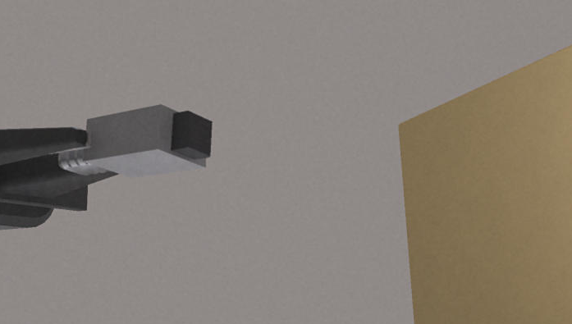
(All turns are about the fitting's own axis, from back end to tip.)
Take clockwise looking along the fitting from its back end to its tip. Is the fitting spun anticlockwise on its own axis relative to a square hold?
Yes

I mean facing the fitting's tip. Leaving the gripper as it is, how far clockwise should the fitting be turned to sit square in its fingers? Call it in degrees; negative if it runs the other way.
-6

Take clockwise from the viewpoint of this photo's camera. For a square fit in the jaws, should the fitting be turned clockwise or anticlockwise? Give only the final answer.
Anticlockwise

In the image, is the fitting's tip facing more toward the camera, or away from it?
Toward
